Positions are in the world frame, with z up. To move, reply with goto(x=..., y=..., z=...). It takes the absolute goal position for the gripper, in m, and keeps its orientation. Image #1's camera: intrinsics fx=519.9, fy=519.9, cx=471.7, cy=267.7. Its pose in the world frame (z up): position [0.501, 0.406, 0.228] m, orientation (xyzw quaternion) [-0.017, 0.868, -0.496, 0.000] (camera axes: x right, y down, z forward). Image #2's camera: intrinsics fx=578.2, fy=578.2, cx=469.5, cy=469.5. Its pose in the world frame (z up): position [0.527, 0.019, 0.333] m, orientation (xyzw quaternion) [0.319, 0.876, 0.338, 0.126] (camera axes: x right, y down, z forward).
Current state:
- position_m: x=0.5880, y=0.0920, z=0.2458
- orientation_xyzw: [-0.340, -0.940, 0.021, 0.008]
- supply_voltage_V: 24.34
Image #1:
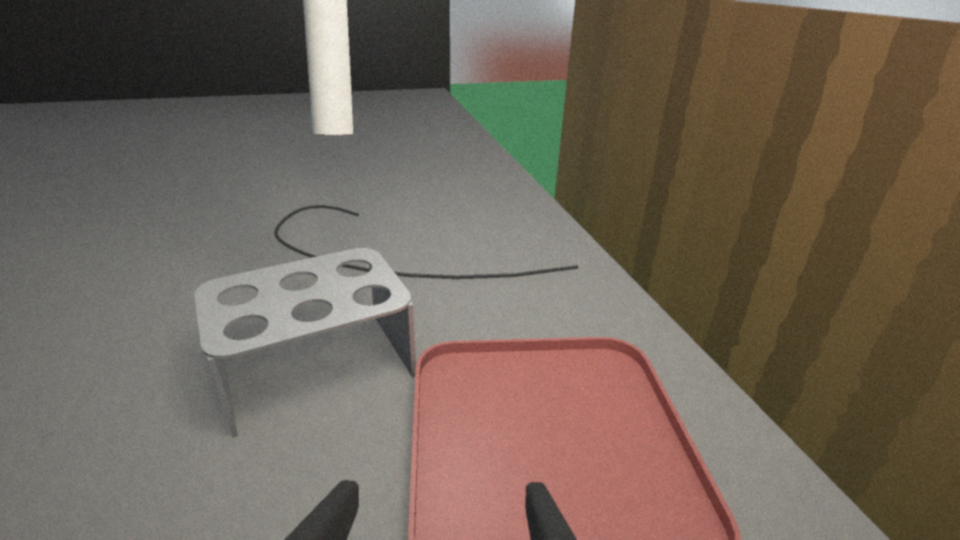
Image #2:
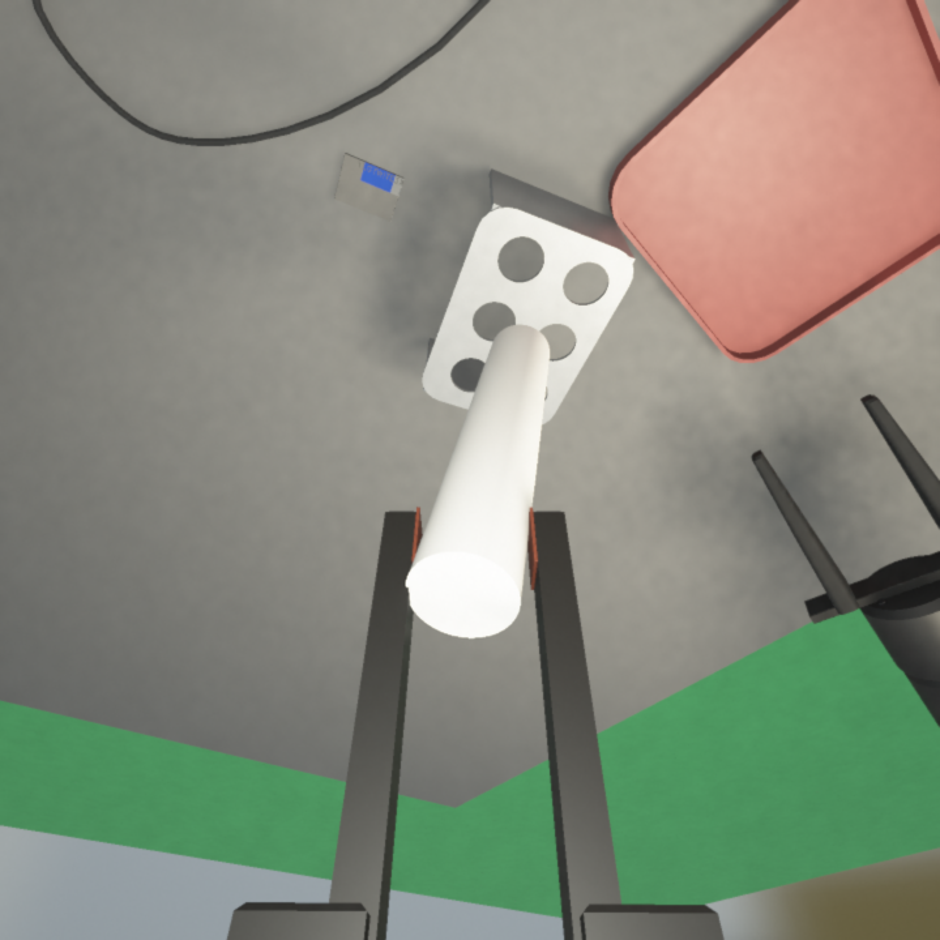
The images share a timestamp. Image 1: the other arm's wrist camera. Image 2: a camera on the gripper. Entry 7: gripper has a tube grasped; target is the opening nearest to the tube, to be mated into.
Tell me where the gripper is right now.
x=0.5880, y=0.0920, z=0.2458
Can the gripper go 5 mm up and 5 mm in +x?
goto(x=0.5930, y=0.0920, z=0.2508)
